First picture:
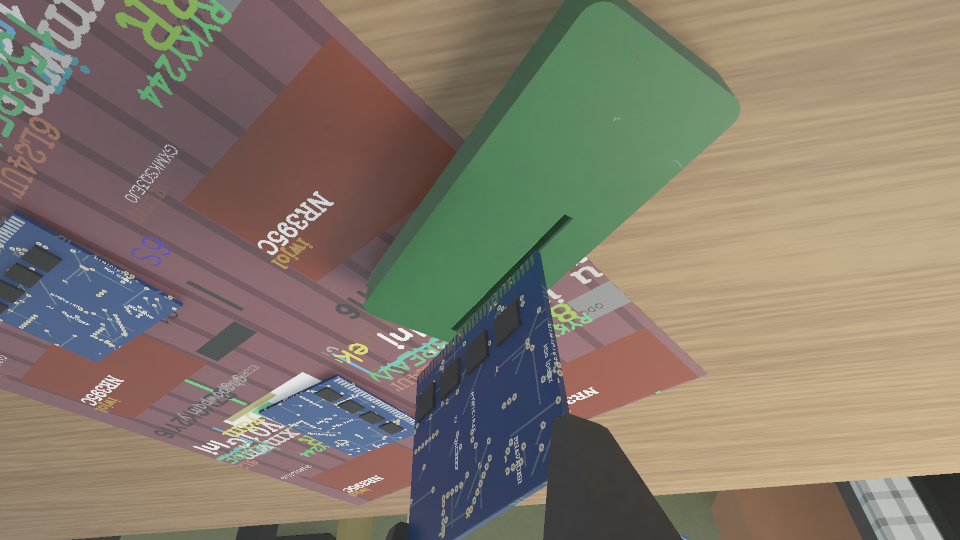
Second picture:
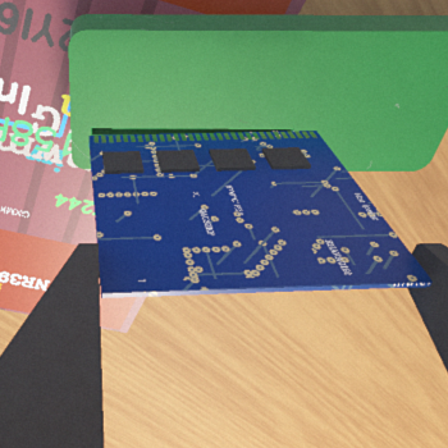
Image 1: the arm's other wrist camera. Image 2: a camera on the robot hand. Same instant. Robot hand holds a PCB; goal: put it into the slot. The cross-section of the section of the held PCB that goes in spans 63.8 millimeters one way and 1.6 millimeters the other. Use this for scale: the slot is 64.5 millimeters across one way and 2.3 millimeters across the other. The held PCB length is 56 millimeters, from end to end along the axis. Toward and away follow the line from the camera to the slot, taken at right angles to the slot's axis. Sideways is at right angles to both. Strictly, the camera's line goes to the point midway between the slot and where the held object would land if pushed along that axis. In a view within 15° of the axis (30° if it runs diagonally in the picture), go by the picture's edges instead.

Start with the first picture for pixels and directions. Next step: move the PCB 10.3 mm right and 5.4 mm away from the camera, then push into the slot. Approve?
Not yet. Swing the PCB's rear end 3° away from the camera, pivoting on its leading end. Then make that move, and slide it straight in.
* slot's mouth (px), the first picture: (503, 280)
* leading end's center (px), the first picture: (471, 321)
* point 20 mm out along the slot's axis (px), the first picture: (506, 330)
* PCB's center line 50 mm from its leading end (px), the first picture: (477, 495)
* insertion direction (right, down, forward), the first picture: [-0.01, -0.73, 0.69]
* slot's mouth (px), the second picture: (191, 132)
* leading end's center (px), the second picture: (202, 135)
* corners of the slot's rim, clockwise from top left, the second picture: (93, 129), (290, 130), (288, 136), (93, 135)
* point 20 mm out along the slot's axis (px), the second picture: (201, 168)
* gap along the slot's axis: 20.5 mm
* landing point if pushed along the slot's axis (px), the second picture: (191, 100)
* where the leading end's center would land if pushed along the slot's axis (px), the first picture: (471, 270)
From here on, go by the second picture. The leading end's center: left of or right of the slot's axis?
right
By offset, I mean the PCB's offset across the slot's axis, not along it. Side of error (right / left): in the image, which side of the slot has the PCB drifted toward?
Right
